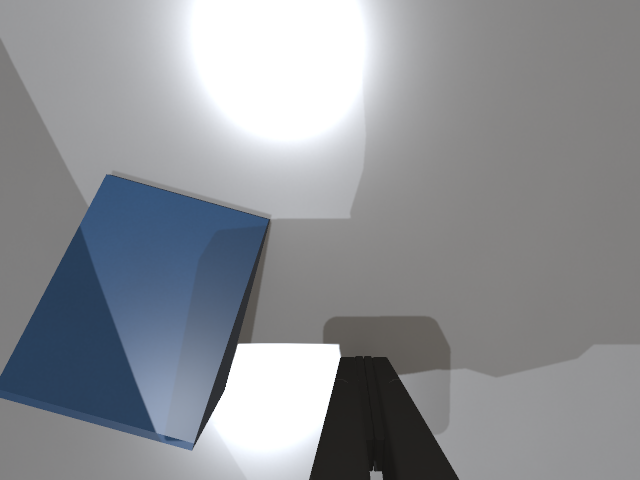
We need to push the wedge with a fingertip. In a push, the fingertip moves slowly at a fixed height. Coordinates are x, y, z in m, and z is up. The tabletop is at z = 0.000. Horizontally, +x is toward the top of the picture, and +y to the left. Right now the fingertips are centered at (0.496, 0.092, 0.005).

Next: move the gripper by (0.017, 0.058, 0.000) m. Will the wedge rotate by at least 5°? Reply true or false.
false
